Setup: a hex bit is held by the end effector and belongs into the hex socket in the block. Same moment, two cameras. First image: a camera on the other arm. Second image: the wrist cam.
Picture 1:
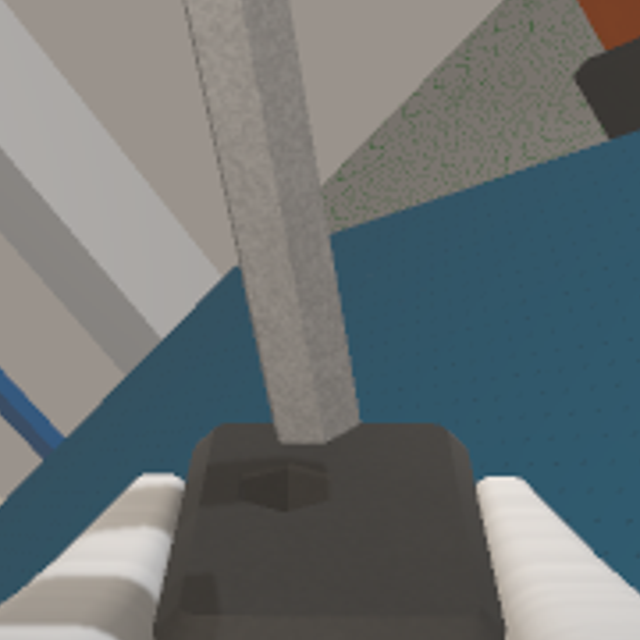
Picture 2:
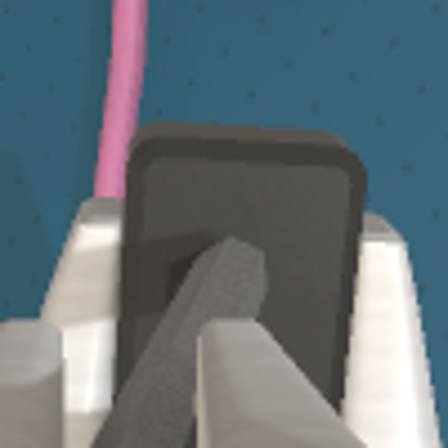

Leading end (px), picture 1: (317, 427)
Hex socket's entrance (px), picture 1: (285, 486)
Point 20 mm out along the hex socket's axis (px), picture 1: (282, 252)
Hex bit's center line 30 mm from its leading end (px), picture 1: (245, 55)
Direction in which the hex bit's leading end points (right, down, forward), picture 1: [0.17, 0.81, 0.56]
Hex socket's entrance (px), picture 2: (204, 285)
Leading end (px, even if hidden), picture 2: (232, 271)
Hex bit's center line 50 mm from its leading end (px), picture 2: (158, 431)
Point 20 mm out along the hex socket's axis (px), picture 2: (213, 330)
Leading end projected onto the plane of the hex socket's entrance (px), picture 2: (230, 263)
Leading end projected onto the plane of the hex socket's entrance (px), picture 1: (317, 473)
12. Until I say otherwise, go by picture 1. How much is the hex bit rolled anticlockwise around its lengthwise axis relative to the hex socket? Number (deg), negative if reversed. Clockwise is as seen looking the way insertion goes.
11
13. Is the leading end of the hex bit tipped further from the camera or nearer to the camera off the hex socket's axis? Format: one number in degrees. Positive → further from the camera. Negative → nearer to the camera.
3
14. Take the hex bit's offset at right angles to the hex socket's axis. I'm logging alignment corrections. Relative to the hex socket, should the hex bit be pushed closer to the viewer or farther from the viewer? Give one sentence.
It should be pushed closer to the viewer.
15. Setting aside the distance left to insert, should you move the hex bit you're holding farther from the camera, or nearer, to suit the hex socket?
Nearer
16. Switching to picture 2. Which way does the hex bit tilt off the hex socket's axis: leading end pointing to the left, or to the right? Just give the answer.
Right
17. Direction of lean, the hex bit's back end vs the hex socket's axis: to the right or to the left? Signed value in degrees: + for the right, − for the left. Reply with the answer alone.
-10
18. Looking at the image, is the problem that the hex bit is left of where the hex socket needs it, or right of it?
It's right of it.
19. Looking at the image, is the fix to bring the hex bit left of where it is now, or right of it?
The fix is to bring it left.
